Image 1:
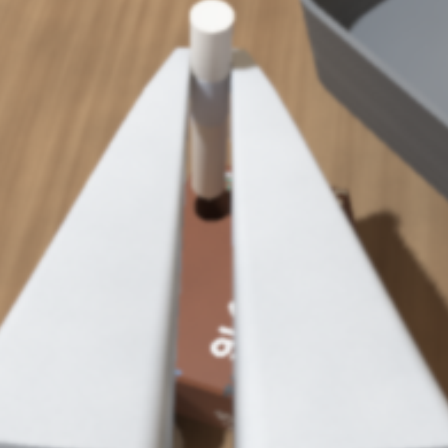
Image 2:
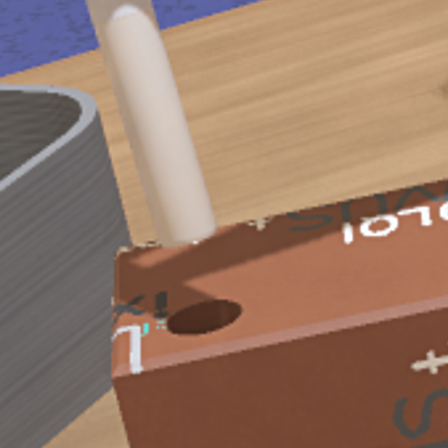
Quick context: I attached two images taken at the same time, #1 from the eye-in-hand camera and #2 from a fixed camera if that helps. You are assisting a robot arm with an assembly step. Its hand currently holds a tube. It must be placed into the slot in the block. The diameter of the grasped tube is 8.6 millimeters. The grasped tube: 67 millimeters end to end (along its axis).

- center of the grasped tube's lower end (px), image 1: [208, 185]
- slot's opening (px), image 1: [213, 204]
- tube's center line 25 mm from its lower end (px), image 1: [209, 131]
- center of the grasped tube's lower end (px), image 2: [190, 239]
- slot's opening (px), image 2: [204, 317]
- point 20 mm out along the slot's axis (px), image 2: [172, 190]
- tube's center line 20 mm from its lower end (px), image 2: [149, 104]
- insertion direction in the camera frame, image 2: [0.19, 0.90, 0.40]
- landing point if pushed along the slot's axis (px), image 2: [207, 312]
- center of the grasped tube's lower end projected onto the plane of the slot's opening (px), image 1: [218, 207]

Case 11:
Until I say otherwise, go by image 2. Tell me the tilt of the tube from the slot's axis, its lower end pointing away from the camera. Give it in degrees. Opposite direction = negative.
-13

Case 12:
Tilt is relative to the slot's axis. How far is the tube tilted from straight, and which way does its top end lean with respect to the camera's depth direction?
13 degrees, top end away from the camera

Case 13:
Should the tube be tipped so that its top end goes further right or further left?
right

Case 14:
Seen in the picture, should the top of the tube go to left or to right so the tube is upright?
right

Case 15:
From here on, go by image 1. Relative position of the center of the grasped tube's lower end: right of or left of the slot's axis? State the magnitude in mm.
1 mm right
